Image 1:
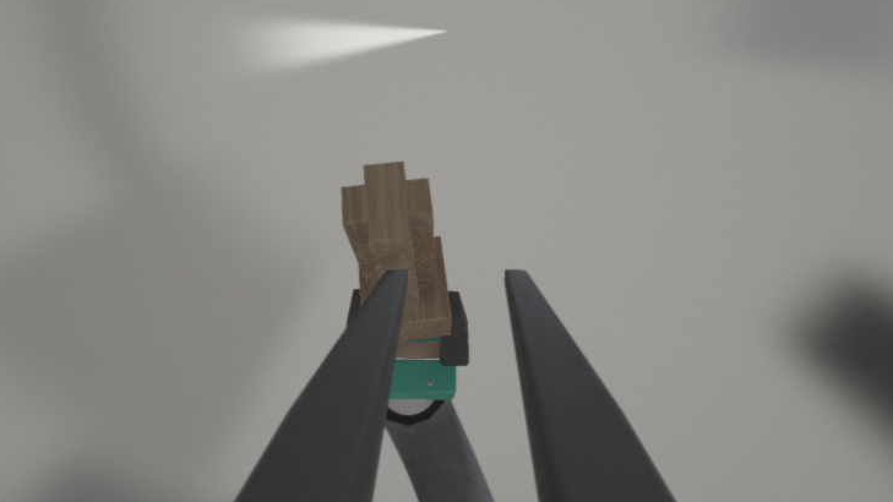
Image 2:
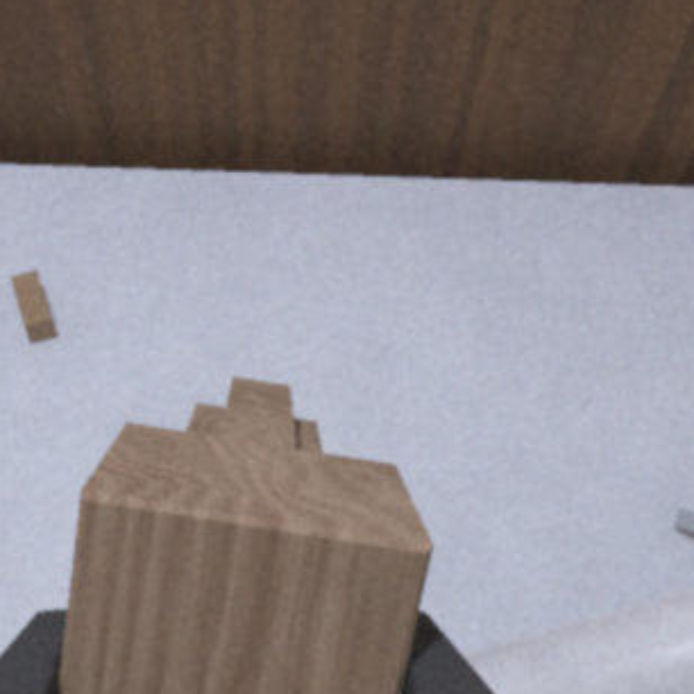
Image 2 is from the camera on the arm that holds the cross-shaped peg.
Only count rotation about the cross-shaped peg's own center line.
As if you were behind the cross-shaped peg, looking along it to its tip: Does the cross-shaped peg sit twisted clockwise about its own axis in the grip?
Yes
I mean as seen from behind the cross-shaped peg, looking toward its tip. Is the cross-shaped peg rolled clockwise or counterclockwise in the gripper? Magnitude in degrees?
8° clockwise
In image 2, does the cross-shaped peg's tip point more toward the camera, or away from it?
Away
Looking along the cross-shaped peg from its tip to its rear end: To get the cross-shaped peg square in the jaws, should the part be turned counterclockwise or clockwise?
Clockwise
